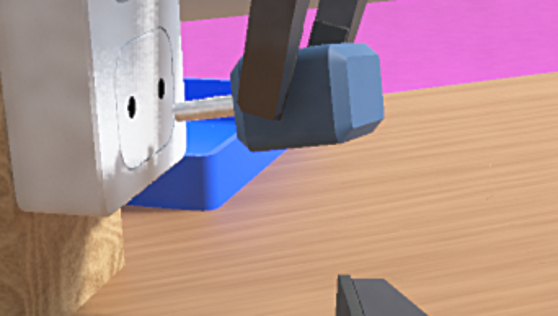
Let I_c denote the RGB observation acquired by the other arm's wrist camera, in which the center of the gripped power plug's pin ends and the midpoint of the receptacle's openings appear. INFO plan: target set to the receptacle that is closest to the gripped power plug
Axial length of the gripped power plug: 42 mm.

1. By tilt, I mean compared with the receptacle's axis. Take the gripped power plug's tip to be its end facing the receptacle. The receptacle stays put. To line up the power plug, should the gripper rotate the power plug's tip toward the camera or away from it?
Rotate the tip 2° toward the camera.
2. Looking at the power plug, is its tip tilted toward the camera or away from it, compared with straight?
away
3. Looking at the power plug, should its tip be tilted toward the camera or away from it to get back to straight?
toward
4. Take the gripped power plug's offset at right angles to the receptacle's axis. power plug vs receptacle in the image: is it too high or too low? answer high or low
low
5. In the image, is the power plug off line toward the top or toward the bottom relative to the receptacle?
Toward the bottom
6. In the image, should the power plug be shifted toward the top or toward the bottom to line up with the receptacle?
Toward the top
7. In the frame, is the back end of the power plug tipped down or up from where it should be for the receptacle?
up
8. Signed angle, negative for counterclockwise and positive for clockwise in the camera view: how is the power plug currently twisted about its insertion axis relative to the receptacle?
10°
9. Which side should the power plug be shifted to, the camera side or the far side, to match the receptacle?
The far side, 4.4 mm.
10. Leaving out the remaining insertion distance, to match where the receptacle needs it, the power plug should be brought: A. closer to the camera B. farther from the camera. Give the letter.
B
